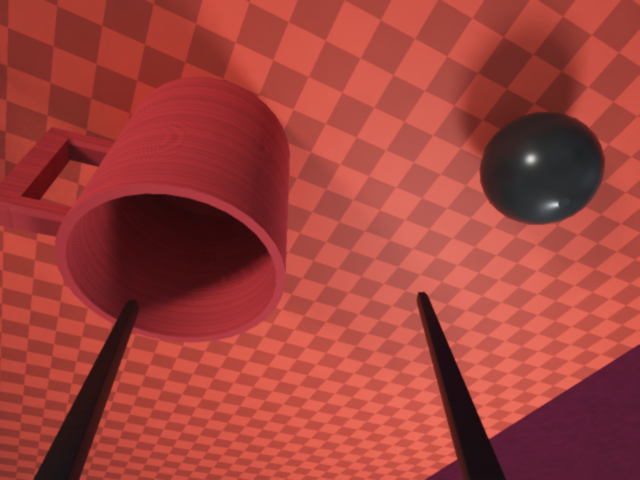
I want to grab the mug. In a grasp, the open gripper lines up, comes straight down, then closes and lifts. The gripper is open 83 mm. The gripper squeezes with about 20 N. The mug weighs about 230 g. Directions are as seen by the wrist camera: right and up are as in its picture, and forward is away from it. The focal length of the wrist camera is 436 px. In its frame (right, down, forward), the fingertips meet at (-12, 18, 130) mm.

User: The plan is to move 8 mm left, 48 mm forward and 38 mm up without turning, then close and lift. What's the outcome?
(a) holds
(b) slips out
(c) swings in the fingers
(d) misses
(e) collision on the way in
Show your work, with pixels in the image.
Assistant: Open fingertips: (166, 193) and (370, 188)
Their height above the table: 56 mm
Way in: clear.
The fingers overlap it by 32 mm from their tips.
Width at the pads: 5 mm
Once gripped, the pads press on it about 10° from head-on.
Weight: about 230 g
Center of mass: (185, 193), 44 mm horizontally from the middle of where it's gripped
The pads can hold that.
Answer: a

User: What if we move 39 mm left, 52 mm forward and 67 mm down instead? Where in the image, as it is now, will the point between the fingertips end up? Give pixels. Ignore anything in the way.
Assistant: (197, 444)

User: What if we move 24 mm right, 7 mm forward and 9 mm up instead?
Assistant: (357, 269)

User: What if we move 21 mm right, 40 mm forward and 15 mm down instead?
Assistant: (341, 323)

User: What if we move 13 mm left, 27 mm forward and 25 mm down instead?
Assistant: (249, 358)

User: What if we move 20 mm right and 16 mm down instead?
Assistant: (344, 354)

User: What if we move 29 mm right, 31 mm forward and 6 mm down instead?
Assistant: (363, 303)

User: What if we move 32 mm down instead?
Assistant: (278, 406)

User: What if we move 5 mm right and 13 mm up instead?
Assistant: (295, 257)
